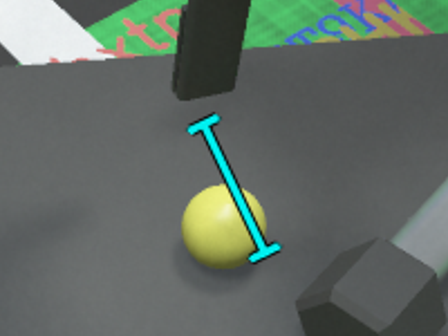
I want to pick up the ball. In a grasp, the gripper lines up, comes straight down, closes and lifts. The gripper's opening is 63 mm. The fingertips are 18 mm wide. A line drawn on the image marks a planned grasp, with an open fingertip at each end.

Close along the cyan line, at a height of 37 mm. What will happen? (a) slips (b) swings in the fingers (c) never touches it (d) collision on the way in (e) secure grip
c
